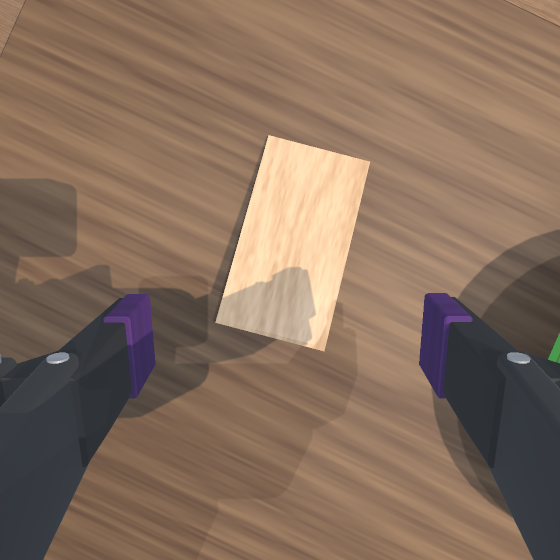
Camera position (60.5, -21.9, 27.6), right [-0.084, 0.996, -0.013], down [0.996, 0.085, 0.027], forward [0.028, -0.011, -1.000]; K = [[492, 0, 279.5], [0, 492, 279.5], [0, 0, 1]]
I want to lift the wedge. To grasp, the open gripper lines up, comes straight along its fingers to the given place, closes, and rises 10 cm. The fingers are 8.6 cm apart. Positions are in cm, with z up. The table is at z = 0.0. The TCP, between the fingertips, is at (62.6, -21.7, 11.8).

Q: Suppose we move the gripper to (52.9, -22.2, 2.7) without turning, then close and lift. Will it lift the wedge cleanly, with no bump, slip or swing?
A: No.

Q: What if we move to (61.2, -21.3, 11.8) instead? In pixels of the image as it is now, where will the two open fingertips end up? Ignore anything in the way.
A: (169, 287) and (438, 287)

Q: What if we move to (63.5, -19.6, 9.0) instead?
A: (227, 351) and (454, 351)

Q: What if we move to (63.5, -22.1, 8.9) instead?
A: (161, 343) and (386, 343)

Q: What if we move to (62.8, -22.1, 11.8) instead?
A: (140, 335) and (408, 335)
